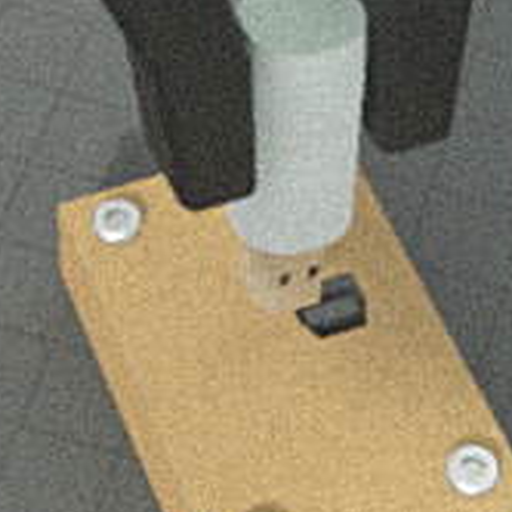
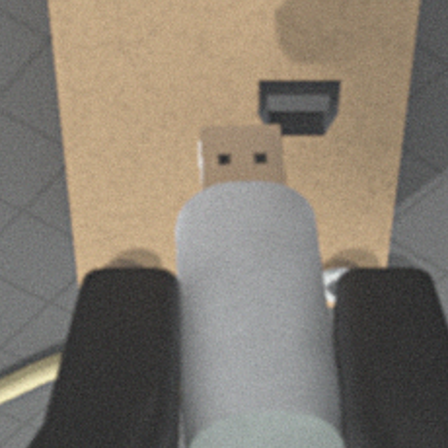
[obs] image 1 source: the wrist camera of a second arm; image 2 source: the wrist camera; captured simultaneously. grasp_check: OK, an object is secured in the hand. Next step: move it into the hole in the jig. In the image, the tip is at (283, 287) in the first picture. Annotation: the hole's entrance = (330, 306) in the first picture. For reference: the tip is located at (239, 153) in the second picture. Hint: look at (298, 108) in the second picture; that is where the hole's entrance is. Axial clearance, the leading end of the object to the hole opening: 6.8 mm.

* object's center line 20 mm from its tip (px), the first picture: (291, 162)
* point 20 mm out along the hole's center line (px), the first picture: (341, 200)
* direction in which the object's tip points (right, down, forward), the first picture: [-0.01, 0.72, 0.69]
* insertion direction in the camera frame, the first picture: [0.00, 0.64, 0.77]
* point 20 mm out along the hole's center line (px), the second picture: (305, 248)
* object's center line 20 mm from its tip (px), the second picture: (250, 285)
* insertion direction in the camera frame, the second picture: [0.00, -0.76, 0.65]
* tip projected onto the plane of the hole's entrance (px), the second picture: (238, 108)
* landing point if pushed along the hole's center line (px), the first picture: (281, 321)
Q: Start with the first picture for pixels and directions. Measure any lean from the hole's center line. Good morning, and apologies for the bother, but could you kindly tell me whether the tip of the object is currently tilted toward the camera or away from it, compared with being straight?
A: Toward
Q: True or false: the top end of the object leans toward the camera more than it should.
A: False
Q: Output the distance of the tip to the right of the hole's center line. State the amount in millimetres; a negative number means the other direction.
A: -5.6
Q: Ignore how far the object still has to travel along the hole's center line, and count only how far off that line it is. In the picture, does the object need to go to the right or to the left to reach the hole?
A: It needs to go to the right.
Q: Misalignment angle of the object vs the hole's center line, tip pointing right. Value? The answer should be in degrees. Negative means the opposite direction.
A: +1
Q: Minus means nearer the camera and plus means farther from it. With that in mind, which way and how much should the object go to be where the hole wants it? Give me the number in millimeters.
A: +2.8 mm
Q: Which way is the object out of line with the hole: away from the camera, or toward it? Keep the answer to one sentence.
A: It is out of line toward the camera.
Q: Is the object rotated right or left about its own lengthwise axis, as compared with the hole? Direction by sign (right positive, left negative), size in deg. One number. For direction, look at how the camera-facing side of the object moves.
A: 0
